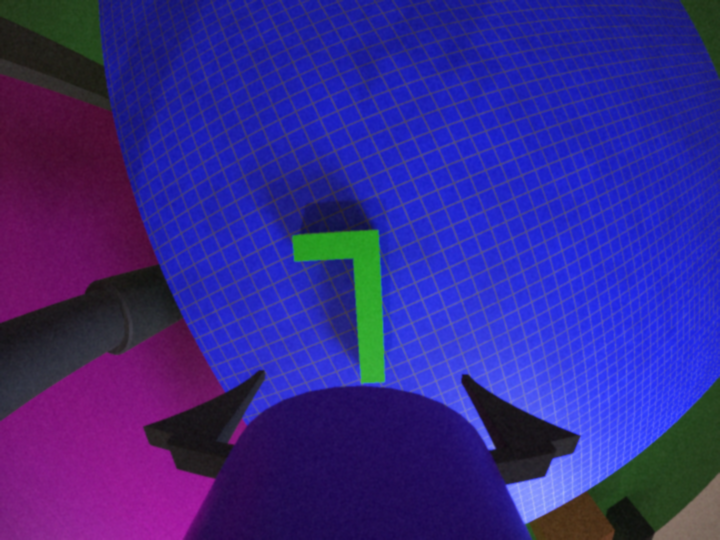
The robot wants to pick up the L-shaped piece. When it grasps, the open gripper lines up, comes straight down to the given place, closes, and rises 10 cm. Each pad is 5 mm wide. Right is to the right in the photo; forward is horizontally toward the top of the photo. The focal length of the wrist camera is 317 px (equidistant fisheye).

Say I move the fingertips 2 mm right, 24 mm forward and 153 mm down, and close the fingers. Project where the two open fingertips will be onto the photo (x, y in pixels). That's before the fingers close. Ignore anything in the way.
(318, 266) and (414, 268)

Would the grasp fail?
No.

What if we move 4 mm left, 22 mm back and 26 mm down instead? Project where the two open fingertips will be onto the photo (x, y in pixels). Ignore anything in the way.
(276, 388) and (435, 392)

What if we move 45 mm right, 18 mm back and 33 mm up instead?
(371, 464) and (576, 440)

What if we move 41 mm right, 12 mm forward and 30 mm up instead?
(359, 390) and (584, 374)
